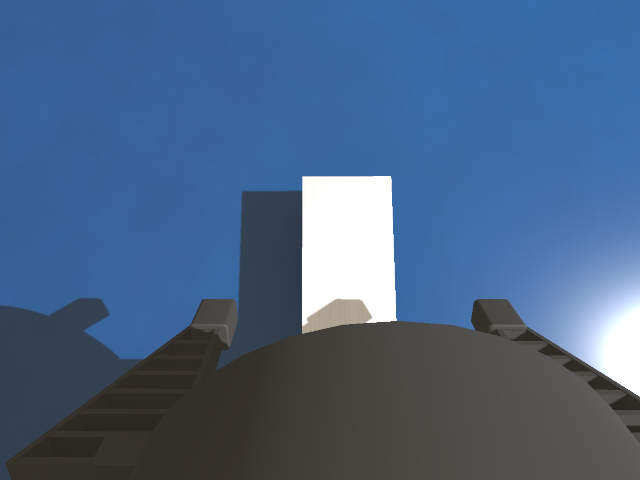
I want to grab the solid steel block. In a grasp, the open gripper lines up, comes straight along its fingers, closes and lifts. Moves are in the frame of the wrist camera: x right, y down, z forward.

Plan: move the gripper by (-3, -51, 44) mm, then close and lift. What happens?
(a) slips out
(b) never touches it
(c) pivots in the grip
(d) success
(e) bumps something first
b

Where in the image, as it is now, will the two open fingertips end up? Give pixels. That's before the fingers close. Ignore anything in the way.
(249, 166) and (428, 166)

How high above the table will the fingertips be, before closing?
39 mm

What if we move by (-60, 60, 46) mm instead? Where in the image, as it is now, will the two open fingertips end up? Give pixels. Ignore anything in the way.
(107, 441) and (284, 442)

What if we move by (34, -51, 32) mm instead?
(345, 159) and (536, 159)

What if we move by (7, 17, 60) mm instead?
(277, 330) and (441, 330)
